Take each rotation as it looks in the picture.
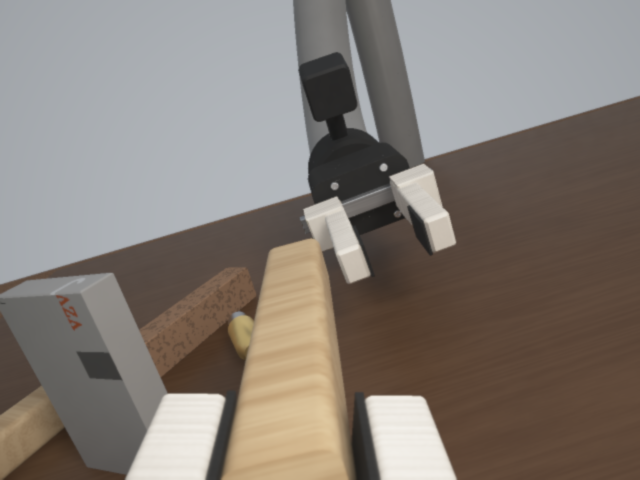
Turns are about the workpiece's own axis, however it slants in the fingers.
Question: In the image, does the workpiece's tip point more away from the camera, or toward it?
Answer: Away
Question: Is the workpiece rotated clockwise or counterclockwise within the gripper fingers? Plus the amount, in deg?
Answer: Counterclockwise, 17 deg
